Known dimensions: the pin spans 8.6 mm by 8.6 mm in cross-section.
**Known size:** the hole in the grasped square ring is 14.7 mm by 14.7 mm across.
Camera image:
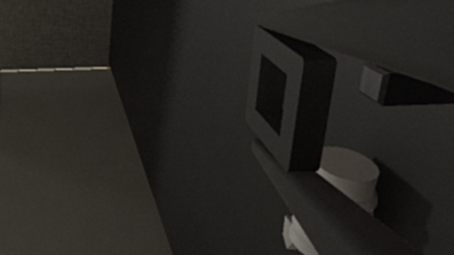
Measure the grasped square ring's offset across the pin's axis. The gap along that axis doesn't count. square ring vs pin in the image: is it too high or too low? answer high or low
low
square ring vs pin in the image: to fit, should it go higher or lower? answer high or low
high
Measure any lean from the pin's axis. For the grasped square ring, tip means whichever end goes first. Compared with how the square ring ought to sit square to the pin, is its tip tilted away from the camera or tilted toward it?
Toward it
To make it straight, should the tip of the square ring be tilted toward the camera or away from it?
The tip should be tilted 4° away from the camera.
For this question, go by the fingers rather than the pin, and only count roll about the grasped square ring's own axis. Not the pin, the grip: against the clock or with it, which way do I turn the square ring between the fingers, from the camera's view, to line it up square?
against
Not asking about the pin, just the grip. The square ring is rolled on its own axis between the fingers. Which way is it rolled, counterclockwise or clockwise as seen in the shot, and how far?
Clockwise, 8°
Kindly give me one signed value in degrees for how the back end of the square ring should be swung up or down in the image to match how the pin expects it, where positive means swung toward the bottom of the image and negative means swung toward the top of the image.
+2°
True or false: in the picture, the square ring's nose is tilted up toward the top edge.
False
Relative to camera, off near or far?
Near
